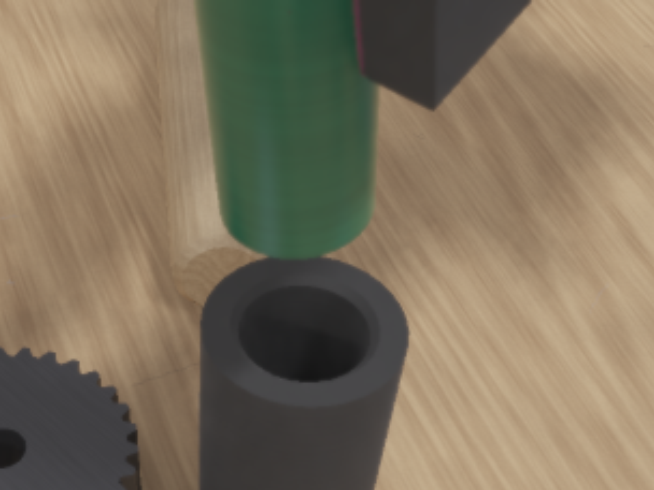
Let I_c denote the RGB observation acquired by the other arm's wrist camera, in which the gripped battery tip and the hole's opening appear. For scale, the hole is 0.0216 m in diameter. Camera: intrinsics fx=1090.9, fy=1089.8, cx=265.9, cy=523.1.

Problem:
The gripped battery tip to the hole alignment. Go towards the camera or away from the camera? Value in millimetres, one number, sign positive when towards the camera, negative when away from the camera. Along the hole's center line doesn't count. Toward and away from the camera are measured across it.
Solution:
-8

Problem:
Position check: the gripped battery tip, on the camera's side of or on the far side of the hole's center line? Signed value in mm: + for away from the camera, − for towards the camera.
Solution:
-8

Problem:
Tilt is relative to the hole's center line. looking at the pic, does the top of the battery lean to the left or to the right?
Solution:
left

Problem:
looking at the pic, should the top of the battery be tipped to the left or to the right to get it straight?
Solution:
right

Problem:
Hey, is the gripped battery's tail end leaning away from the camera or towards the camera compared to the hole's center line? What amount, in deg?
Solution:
towards, 4 degrees

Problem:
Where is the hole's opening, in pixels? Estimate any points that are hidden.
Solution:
[305, 326]

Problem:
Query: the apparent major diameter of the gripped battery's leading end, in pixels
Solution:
156 px

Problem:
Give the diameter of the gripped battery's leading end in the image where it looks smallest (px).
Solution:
111 px

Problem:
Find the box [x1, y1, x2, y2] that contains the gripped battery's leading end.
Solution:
[219, 149, 375, 261]

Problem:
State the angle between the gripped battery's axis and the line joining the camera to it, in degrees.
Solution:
47 degrees

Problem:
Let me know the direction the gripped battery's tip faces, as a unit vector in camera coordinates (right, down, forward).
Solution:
[0.06, 0.50, 0.86]

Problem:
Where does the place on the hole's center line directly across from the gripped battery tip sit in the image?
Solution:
[324, 168]

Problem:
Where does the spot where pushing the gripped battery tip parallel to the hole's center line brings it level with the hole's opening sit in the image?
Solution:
[281, 360]

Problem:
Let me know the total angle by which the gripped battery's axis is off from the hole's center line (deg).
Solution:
8 degrees
